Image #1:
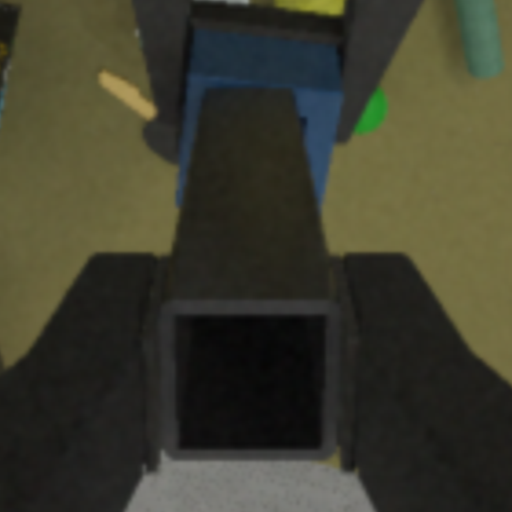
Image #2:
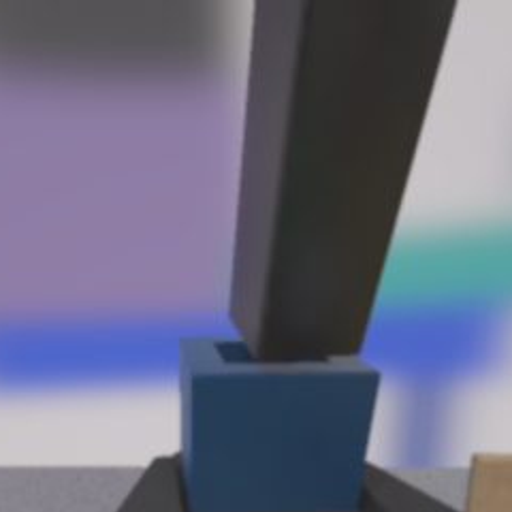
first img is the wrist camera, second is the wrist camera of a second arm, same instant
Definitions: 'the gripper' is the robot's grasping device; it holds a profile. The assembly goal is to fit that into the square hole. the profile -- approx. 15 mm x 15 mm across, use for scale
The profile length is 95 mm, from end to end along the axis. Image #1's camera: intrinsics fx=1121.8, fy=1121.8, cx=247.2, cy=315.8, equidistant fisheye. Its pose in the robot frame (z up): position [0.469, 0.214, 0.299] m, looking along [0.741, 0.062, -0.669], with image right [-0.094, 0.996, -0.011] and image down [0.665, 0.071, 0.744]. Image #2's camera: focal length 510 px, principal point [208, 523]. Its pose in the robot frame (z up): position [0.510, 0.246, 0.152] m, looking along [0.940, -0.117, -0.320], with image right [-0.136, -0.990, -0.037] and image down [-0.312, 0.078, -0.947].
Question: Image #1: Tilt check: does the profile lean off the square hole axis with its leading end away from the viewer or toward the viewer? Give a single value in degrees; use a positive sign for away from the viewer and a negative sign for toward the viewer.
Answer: 13.8
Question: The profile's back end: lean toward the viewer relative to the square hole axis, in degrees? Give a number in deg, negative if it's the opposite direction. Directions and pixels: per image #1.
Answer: 13.8
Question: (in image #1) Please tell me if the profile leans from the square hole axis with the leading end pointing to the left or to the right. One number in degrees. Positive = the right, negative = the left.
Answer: -0.5
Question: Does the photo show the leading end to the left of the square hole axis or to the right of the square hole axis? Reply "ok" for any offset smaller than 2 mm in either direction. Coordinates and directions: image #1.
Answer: ok
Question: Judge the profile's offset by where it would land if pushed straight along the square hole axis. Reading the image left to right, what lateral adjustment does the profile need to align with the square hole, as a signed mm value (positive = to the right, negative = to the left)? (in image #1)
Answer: +1 mm
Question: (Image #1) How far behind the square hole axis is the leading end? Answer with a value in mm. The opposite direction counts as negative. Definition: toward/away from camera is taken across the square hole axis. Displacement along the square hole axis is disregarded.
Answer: -6
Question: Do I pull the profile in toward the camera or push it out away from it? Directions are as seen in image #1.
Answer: Push it out away from the camera, 6 mm.
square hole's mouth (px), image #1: [256, 152]
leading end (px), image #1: [248, 131]
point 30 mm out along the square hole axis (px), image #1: [255, 246]
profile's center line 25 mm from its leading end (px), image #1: [249, 170]
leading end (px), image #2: [291, 333]
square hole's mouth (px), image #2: [267, 351]
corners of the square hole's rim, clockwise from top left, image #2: [212, 341], [303, 341], [332, 362], [225, 364]
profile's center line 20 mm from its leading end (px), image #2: [321, 160]
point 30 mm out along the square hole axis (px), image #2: [285, 99]
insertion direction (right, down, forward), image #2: [-0.01, 0.86, 0.51]
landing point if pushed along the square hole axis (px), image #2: [289, 359]
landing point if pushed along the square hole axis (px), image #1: [249, 122]
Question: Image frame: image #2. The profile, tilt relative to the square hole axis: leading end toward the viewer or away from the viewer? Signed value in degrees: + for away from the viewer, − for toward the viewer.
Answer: 13.2
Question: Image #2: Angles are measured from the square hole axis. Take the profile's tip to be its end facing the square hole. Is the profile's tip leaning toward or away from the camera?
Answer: It's leaning away from the camera.
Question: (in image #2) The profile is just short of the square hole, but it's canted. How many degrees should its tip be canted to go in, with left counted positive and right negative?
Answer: -4.3°
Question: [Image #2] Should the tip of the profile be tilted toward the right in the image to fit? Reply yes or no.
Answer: yes
